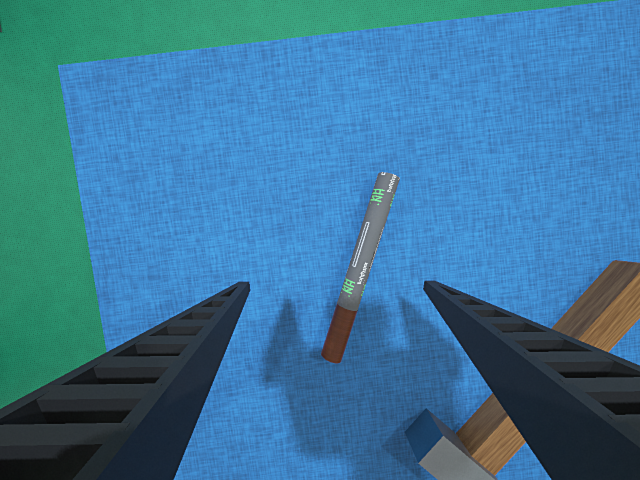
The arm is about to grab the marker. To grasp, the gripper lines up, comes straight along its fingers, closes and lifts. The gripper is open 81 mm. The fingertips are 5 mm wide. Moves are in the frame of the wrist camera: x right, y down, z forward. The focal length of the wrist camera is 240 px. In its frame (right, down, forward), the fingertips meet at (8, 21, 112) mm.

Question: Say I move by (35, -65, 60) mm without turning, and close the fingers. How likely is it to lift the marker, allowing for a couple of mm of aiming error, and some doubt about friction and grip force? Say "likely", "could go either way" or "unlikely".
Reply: could go either way

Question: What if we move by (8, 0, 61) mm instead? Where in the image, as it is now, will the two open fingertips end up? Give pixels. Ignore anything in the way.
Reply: (285, 269) and (398, 269)

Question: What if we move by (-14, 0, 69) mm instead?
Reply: (257, 268) and (365, 267)

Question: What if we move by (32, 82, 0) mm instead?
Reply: (319, 462) and (492, 459)

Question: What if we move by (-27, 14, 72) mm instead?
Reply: (241, 285) and (347, 285)
